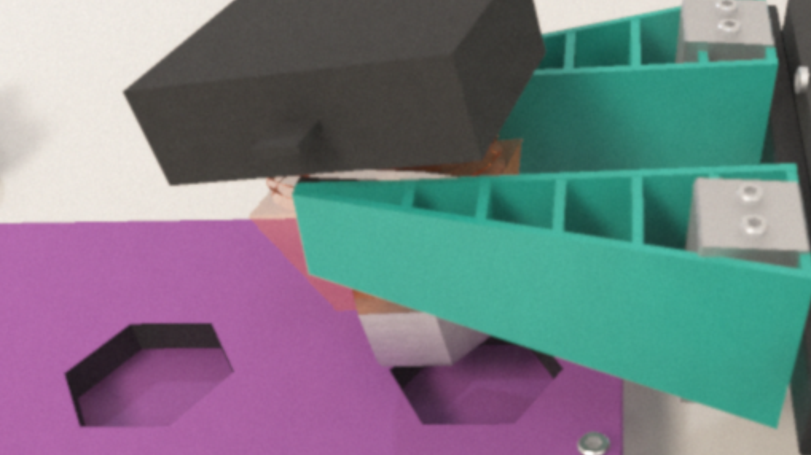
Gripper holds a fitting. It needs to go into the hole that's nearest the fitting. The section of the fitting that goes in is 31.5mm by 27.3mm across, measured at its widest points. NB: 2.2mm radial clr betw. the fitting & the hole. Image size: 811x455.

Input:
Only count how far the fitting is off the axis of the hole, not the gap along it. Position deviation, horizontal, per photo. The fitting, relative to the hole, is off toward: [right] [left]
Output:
Left
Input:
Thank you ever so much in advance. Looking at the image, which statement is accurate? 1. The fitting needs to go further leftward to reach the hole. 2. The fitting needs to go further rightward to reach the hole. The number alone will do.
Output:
2
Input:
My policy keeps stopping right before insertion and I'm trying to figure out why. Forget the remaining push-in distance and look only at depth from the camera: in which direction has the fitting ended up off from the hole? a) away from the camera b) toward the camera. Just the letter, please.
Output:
a
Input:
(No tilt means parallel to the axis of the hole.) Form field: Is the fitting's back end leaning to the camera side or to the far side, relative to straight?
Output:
The back end leans 8° to the far side.
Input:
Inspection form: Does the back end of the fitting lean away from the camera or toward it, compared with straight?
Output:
The back end leans 8° away from the camera.
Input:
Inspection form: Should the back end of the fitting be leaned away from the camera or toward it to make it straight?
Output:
The back end should be leaned 8° toward the camera.
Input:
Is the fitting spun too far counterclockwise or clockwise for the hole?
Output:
Clockwise
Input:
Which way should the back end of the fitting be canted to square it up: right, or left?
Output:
It should be canted right.
